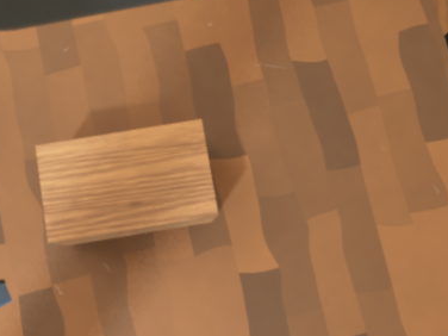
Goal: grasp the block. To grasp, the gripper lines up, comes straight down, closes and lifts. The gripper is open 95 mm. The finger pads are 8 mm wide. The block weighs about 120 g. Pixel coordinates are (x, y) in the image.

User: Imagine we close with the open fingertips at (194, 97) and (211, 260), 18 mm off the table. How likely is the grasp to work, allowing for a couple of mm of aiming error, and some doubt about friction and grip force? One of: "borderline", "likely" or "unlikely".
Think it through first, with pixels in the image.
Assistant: Way in: clear.
The fingers overlap it by 24 mm from their tips.
Width at the pads: 51 mm
Once gripped, the pads press on it head-on.
Weight: about 120 g
Center of mass: (130, 186), 43 mm horizontally from the middle of where it's gripped
The pads can hold that.
Answer: likely
